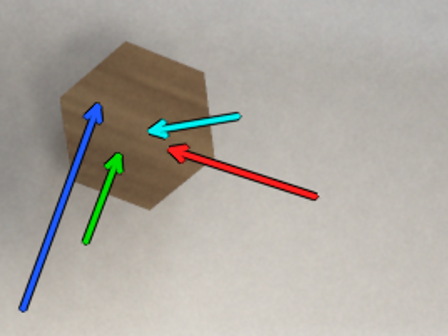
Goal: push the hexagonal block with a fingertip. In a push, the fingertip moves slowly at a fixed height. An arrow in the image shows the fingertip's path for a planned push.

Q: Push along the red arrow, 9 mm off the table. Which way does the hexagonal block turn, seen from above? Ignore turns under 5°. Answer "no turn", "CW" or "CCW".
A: no turn
